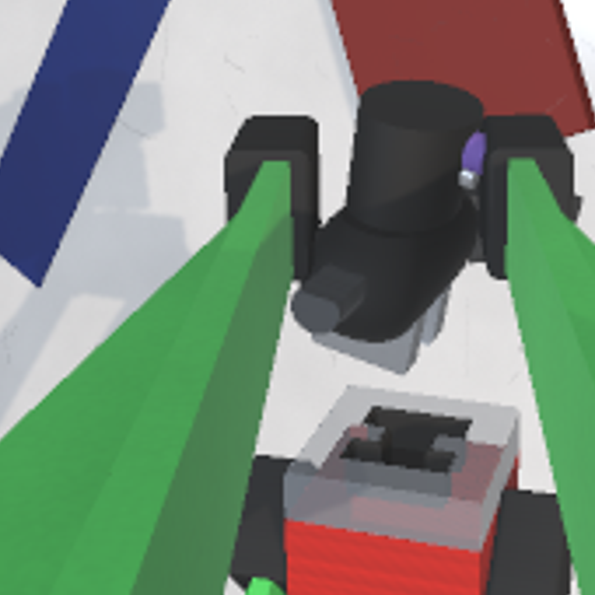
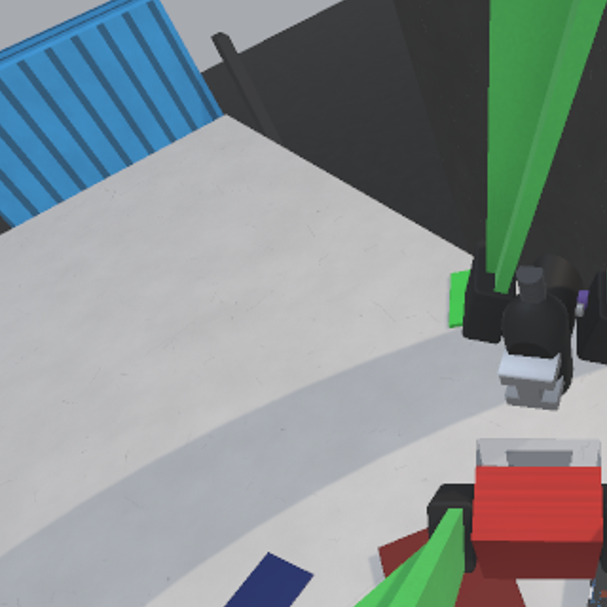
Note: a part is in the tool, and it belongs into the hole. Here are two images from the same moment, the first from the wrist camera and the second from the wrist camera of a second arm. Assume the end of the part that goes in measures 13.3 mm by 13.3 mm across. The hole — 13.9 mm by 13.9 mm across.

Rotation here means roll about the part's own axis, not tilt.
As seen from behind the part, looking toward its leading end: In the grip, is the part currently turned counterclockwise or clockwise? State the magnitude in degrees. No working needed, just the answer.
Clockwise, 23°
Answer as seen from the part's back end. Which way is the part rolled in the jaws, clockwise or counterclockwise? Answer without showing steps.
Clockwise
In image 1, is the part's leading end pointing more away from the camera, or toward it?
Away
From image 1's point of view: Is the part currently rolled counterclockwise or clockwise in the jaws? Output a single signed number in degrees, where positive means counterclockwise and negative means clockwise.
-23
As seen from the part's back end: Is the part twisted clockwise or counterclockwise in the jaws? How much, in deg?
Clockwise, 23°
